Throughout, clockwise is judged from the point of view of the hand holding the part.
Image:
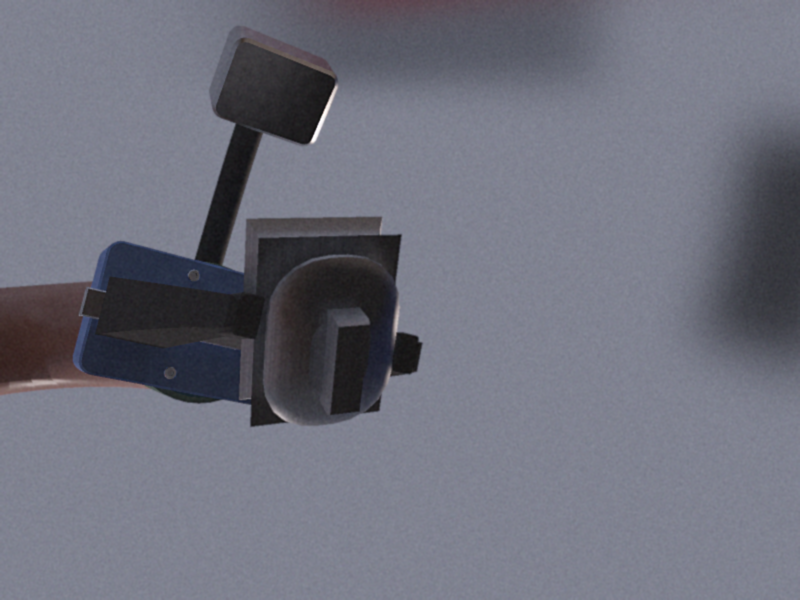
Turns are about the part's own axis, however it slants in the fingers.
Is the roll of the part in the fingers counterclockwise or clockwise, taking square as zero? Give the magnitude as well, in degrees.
clockwise, 17°
